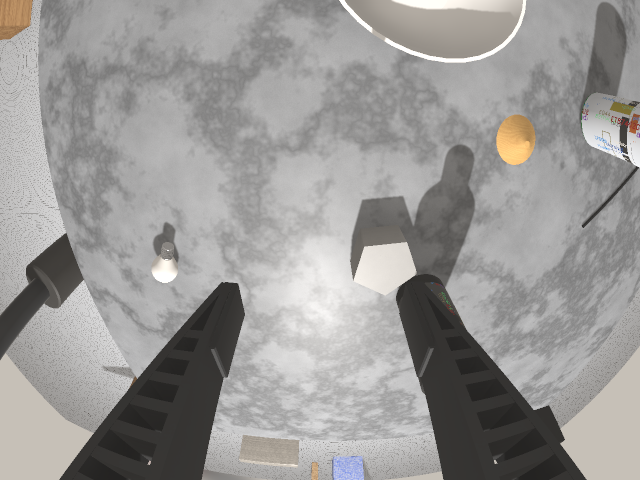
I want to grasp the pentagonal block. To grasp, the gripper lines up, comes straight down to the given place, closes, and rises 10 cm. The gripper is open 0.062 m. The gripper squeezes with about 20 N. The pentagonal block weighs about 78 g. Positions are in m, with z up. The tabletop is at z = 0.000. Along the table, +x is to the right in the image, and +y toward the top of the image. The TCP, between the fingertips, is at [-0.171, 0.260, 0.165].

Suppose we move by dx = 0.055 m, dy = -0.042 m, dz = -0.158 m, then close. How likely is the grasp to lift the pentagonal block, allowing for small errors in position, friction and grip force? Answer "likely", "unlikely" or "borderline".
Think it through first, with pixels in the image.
Open fingertips: [347, 221] and [411, 221]
Their height above the table: 0.007 m
Way in: clear.
The fingers overlap it by 0.027 m from their tips.
They only catch its edge, so the first finger pushes it aside.
Answer: unlikely

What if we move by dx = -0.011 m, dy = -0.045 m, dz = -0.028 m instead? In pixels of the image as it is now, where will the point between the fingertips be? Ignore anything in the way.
[302, 327]

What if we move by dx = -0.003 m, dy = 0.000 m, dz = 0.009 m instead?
[314, 317]

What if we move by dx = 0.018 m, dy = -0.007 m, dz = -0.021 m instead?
[360, 281]

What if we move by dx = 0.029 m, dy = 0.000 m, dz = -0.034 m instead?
[382, 252]

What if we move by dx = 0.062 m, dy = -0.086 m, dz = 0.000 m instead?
[422, 399]

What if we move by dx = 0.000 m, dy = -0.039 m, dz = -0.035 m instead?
[321, 310]

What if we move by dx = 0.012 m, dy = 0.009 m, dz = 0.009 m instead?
[357, 297]

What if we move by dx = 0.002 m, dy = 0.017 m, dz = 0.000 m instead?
[328, 263]
